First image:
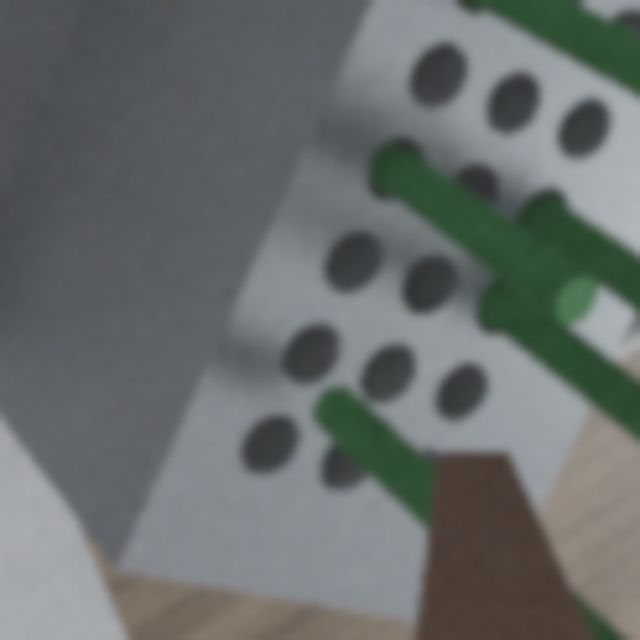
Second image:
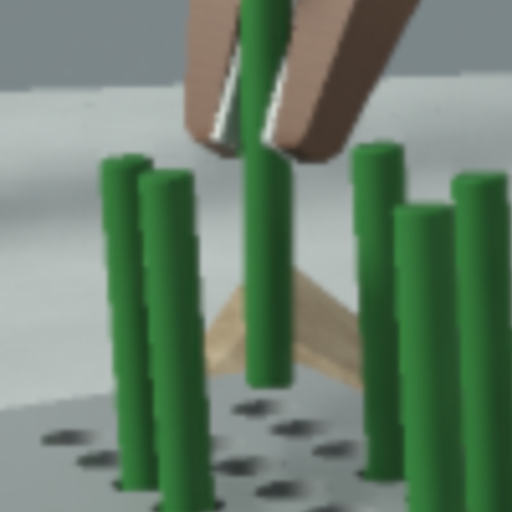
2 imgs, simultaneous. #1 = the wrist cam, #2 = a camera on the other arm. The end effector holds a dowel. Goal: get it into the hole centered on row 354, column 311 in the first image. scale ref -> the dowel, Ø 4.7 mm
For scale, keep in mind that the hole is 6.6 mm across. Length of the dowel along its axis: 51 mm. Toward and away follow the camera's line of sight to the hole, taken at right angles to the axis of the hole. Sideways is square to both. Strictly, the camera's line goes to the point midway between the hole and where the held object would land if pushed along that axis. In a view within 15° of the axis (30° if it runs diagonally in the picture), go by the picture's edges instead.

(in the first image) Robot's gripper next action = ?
Swing the dowel's back end 3° farther from the camera, pivoting on its tip. Shift the dowel 2.2 mm up in the image and 3.0 mm closer to the camera. Then push it straight in.
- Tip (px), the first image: x=333, y=406
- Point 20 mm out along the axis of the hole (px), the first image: x=422, y=457
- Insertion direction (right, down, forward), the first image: [-0.46, -0.32, 0.83]
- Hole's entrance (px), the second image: x=304, y=428
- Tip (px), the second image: x=270, y=385
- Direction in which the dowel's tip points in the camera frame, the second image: [0.02, 0.97, 0.26]
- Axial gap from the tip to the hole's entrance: 3.8 mm
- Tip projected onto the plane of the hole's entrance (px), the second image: x=272, y=424
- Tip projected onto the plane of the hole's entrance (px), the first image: x=313, y=387
